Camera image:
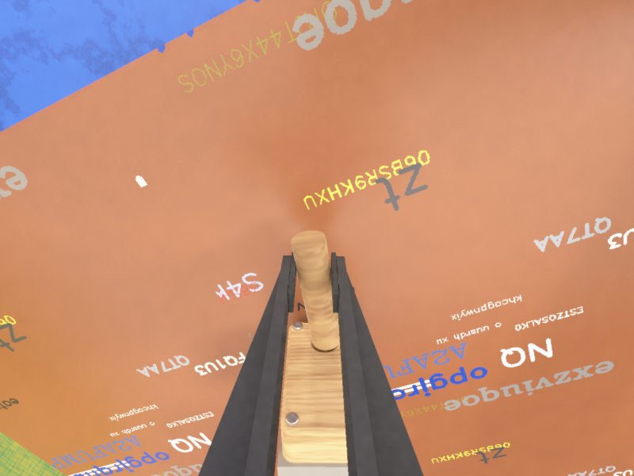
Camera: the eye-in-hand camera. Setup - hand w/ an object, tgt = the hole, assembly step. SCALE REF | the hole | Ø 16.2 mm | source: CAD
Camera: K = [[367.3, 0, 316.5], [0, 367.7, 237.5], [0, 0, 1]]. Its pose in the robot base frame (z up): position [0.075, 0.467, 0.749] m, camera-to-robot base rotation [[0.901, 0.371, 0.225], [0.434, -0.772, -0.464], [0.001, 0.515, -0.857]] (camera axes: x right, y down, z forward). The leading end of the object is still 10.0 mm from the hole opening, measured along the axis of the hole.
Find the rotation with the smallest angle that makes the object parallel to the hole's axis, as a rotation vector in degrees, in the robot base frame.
[0, 0, -9]

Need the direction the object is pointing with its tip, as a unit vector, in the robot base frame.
[0.56, -0.83, 0.00]

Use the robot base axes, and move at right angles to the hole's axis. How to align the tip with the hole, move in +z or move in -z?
-z

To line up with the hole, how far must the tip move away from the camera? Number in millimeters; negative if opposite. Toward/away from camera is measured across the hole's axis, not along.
7.2

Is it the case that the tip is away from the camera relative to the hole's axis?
No

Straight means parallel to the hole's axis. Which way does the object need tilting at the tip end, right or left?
Left

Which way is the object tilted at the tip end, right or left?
Right

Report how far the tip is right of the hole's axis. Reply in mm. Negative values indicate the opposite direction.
1.4

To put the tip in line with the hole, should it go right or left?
Left

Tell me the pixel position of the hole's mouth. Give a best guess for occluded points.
(324, 341)

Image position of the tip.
(326, 338)

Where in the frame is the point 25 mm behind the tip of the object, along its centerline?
(320, 303)

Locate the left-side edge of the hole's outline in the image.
(310, 340)

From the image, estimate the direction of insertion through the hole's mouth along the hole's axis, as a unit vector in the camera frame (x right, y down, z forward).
[-0.01, 0.86, 0.52]

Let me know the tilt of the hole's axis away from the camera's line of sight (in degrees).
43.3

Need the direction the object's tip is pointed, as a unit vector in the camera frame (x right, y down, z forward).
[0.15, 0.85, 0.51]

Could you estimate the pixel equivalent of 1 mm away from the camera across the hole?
1.3

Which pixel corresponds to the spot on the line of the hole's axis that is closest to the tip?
(324, 328)

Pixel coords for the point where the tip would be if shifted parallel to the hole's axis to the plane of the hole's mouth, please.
(326, 351)

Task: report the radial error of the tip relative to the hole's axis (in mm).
7.3
